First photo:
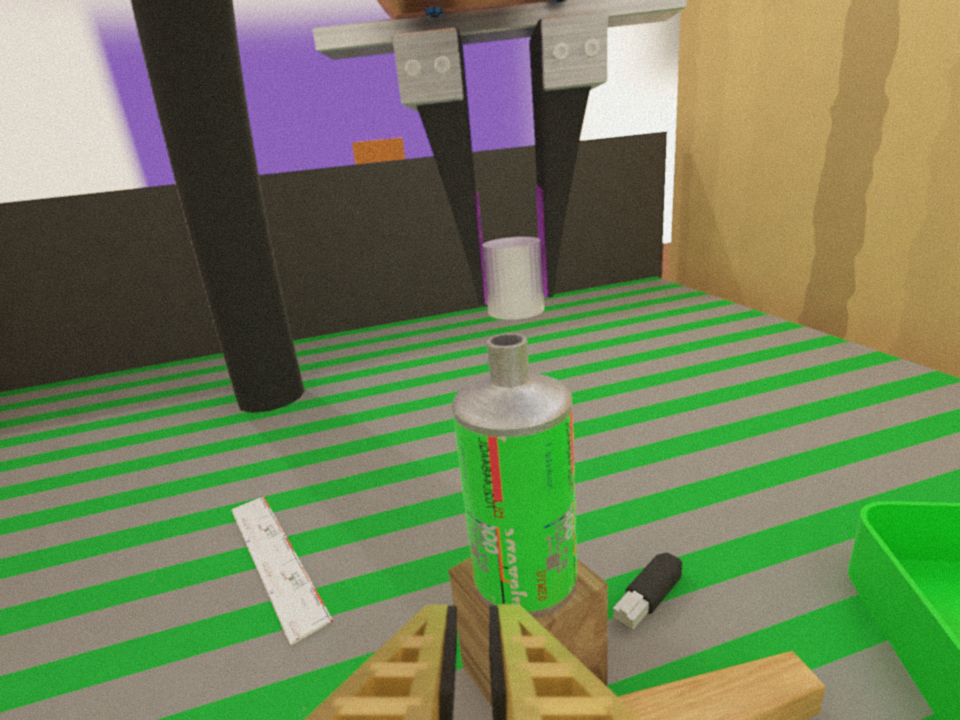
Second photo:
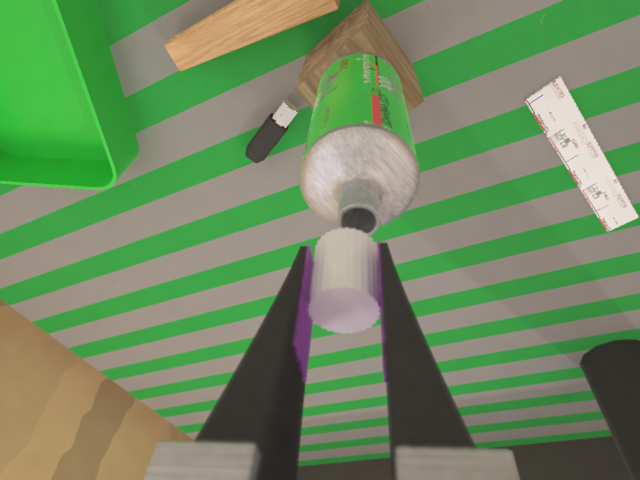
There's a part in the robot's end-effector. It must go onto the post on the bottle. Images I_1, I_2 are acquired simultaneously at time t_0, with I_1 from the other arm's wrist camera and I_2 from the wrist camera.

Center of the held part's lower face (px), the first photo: [516, 310]
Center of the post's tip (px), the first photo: [506, 340]
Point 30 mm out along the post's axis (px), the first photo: [500, 256]
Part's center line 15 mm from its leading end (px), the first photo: [513, 269]
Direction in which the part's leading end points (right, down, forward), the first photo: [0.10, 0.92, 0.37]
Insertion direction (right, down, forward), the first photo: [0.10, 0.92, 0.37]
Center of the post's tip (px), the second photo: [358, 222]
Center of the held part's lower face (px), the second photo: [346, 251]
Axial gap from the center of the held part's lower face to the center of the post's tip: 9.1 mm
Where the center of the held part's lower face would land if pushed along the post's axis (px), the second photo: [346, 233]
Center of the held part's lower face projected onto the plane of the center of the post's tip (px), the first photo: [517, 334]
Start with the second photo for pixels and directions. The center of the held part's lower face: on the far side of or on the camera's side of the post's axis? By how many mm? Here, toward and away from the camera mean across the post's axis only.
5.0 mm to the far side
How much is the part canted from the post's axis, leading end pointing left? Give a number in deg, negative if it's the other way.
0
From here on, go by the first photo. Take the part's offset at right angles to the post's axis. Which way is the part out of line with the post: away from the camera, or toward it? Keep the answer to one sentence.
It is out of line away from the camera.
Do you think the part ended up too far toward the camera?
No
